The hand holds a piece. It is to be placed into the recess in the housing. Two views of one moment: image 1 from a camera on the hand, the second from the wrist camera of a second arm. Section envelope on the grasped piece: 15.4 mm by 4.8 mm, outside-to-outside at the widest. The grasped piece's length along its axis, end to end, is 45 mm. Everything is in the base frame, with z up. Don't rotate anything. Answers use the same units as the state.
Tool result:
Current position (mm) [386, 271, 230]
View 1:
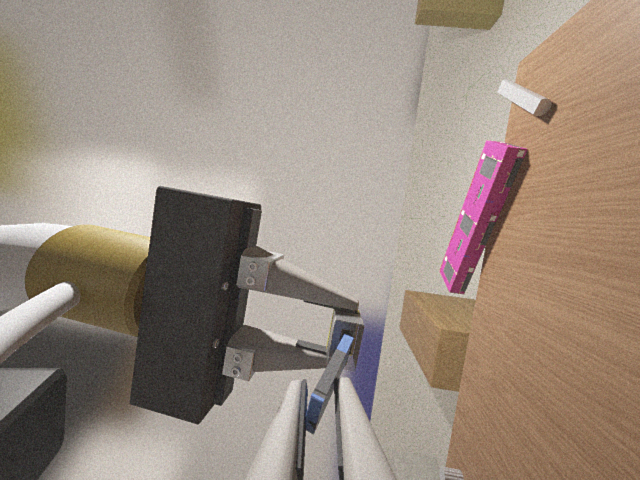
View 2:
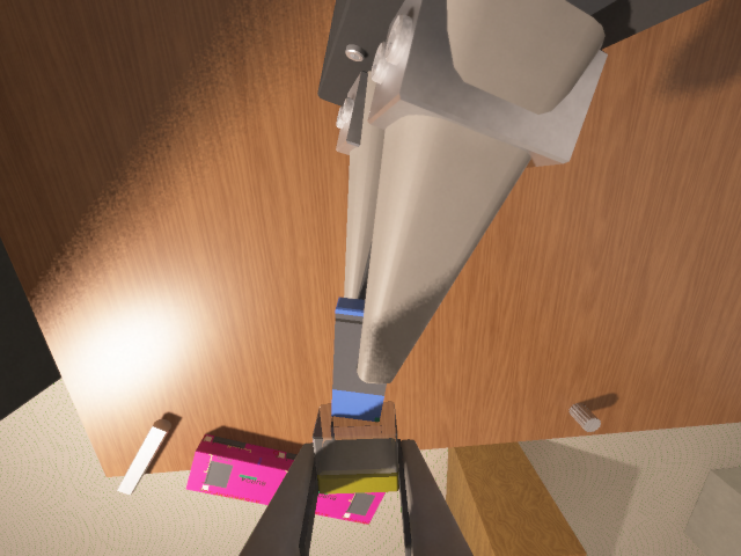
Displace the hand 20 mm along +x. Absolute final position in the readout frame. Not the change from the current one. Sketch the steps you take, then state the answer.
Now at [386, 271, 230]
Move by [20, 0, 0]
x: 386 + 20 = 406
y: 271 + 0 = 271
z: 230 + 0 = 230
Answer: [406, 271, 230]
